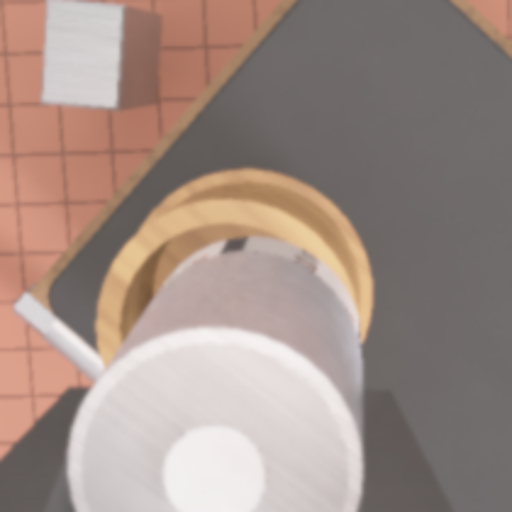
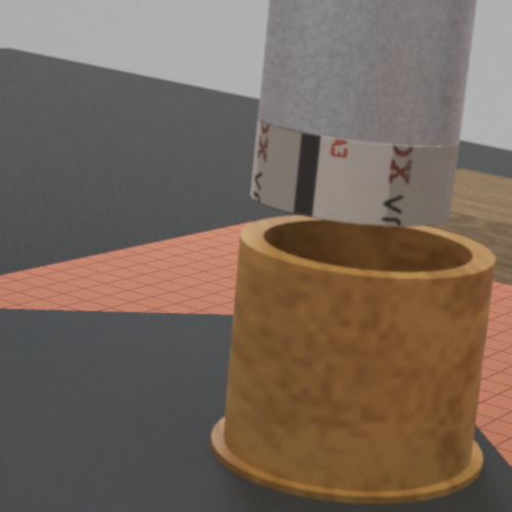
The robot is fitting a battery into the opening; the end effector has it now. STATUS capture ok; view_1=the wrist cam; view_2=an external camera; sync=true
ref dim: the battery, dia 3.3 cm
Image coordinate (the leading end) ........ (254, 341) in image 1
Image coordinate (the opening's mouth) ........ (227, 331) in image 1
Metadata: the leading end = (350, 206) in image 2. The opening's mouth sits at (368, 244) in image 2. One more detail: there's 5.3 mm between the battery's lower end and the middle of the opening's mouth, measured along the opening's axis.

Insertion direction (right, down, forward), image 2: [-0.12, 0.96, 0.24]
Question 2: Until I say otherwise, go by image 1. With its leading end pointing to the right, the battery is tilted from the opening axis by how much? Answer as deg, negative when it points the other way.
-1
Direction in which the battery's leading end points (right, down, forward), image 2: [-0.13, 0.97, 0.20]
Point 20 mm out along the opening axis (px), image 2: (381, 124)
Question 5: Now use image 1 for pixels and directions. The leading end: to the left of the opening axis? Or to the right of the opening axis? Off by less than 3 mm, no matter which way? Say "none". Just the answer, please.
Right
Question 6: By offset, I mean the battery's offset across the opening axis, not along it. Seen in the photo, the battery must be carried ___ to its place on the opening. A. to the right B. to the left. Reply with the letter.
B
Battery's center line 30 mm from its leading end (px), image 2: (370, 24)
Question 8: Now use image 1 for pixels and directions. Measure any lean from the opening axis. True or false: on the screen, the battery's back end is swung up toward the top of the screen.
False
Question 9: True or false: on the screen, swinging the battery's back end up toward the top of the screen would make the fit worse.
False
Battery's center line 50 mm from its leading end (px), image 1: (224, 442)
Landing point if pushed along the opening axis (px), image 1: (257, 334)
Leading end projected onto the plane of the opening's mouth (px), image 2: (347, 238)
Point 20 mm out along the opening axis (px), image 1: (213, 357)
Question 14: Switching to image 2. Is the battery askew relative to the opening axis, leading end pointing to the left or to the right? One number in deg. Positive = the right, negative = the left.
-1
